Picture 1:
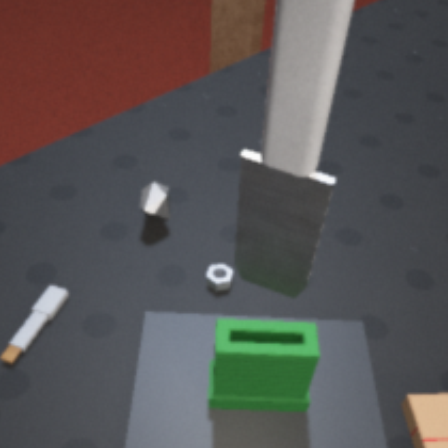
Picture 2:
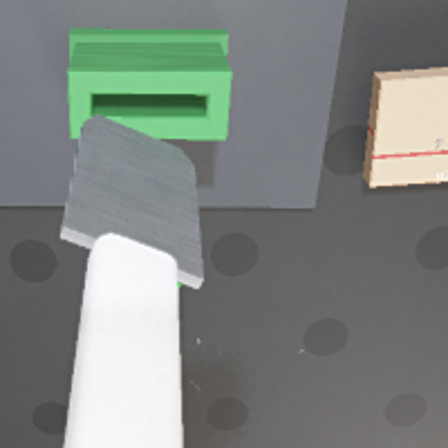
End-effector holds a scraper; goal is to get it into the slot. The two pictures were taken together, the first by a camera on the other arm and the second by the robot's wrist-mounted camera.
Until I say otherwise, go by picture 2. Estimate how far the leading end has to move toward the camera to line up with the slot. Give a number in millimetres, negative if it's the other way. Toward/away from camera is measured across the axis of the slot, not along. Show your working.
Picture 2: leading end at (139,133), slot at (148,106)
Picture 1: leading end at (268,287), slot at (267,336)
Let g be the gap along the axis, d the offset away from picture 2's camera, and s the offset to the right in picture 2
s ≈ -2.5 mm
In picture 2 it looks 5.7 mm out along the axis: 0.27 g + 0.96 d + 0.02 s = 5.7
In picture 1 it looks 17.3 mm out along the axis: 0.62 g - 0.77 d + 0.17 s = 17.3
Solving: g = 26.7 mm, d = -1.5 mm
=> -1.5
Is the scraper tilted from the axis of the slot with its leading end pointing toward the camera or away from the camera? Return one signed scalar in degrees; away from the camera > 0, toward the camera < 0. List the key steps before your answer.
Leading end at (139,133)
50 mm back along its center line: (133,249)
If it were straight, that would be at (139,225)
The difference has a component of 23.9 px away from the camera
At about 5.25 px/mm, that's 23.9 / 5.25 = 4.6 mm
Its tail end leans asin(4.6 / 50) = 5° that way, so its leading end points toward the camera
=> -5
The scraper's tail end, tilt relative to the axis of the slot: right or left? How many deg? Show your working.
Leading end at (139,133)
50 mm back along its center line: (133,249)
If it were straight, that would be at (139,225)
The difference has a component of 6.4 px left
At about 5.69 px/mm, that's 6.4 / 5.69 = 1.1 mm
Its tail end leans asin(1.1 / 50) = 1° that way, so its leading end points right
=> left, 1°
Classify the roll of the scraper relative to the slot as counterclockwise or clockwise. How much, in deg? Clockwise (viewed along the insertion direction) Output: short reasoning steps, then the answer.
Across its leading end, its midline runs from (97,116) to (179,150)
Matched to the slot, that would run from (94,133) to (183,134)
So it's rolled about 22° clockwise
=> clockwise, 22°
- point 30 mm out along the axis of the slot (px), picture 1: (276,285)
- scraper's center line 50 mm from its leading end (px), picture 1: (286,176)
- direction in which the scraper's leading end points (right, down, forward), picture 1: [-0.04, 0.53, 0.85]
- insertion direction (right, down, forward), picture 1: [-0.06, 0.61, 0.79]
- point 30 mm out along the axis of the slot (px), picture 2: (150,145)
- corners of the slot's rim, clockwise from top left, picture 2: (90,94), (207,95), (206,118), (91,117)
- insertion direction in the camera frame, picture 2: [0.02, -0.58, 0.81]
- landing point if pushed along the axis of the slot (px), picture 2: (138,100)
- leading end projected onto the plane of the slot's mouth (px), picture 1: (260,333)
